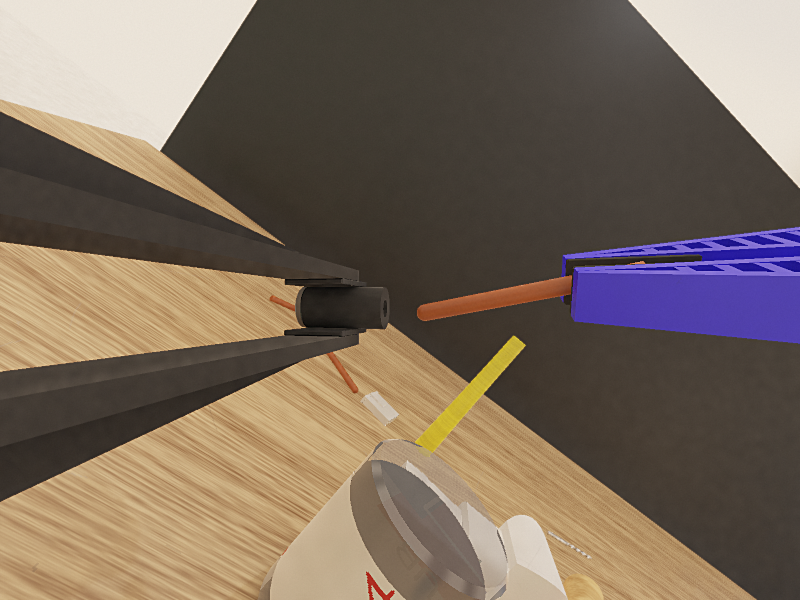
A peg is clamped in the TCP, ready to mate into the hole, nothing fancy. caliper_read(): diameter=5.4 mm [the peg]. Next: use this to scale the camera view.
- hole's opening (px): [385, 308]

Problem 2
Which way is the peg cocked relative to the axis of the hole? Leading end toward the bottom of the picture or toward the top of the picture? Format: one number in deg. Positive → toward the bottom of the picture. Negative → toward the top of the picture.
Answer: 11.5

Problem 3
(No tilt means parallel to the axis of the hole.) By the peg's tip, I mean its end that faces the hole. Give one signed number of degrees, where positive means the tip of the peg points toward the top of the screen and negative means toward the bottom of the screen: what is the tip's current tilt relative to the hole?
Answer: -11.5

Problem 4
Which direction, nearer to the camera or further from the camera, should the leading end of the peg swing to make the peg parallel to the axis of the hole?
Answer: nearer

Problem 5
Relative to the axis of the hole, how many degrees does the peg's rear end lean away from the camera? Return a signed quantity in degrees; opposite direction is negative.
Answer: -8.5
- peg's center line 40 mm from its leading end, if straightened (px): [546, 316]
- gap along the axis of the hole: 10 mm
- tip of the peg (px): [417, 314]
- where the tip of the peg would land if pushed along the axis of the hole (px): [386, 313]
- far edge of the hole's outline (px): [387, 308]

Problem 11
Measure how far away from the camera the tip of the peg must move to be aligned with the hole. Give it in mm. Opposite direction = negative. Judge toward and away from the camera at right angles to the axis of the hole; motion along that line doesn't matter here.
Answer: -2
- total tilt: 14.3 degrees
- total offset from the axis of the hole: 3 mm
